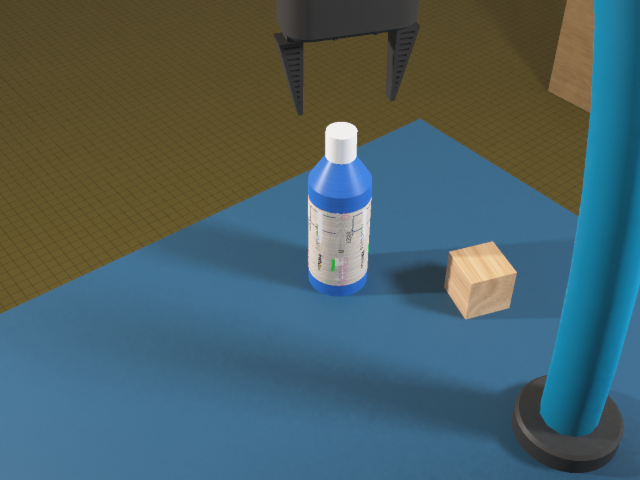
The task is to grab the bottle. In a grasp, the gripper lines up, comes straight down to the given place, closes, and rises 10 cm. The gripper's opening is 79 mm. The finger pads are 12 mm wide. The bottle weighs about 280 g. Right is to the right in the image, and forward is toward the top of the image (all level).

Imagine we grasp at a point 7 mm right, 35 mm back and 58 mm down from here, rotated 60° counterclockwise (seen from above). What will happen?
A finger hits the bottle on the way in.
